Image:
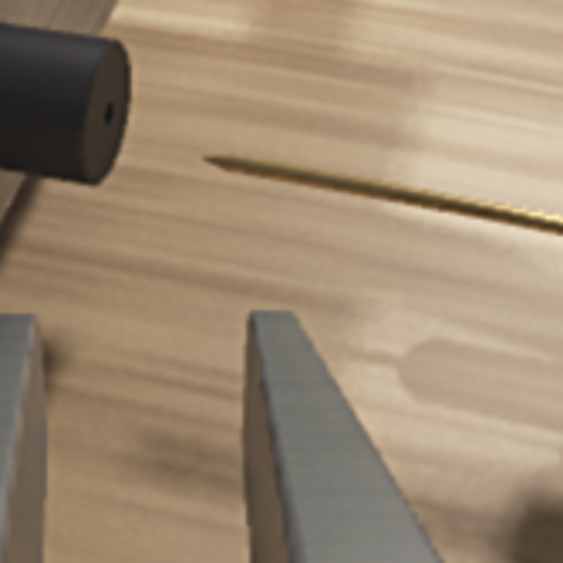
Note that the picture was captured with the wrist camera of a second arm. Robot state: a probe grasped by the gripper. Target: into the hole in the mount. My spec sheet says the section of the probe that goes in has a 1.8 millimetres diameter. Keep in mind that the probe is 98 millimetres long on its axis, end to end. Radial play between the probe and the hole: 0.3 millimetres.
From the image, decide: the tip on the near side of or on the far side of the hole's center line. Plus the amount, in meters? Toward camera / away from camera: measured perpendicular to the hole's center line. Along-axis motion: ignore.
Near side, 0.0005 m
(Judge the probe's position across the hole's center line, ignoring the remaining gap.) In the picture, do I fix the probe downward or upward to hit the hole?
Fix it upward in the picture.
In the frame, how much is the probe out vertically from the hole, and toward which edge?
2.7 mm, toward the bottom edge
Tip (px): (202, 158)
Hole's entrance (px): (109, 113)
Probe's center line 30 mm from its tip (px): (510, 215)
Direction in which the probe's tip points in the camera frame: [-0.94, -0.21, 0.26]
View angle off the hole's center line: 73.2°
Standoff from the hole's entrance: 0.0101 m
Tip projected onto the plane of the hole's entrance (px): (103, 140)
